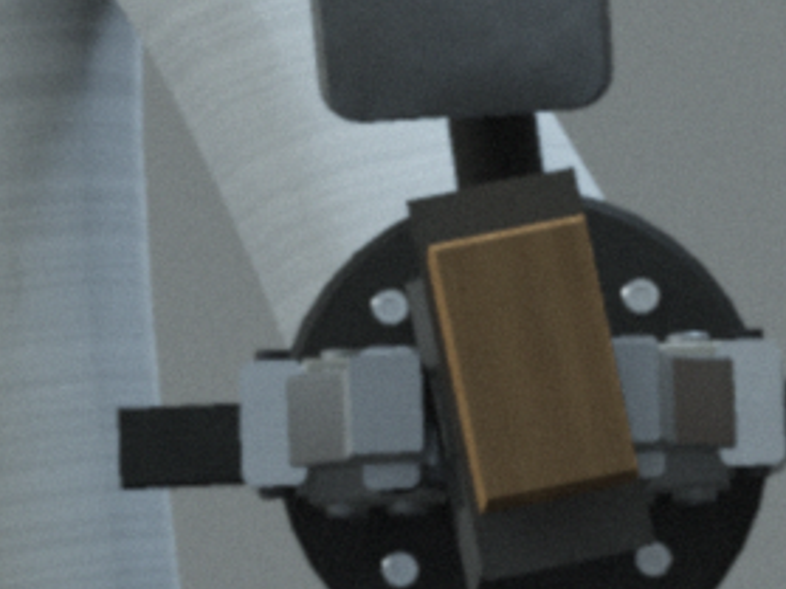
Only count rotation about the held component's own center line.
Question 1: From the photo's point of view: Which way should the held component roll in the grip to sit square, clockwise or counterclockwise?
clockwise
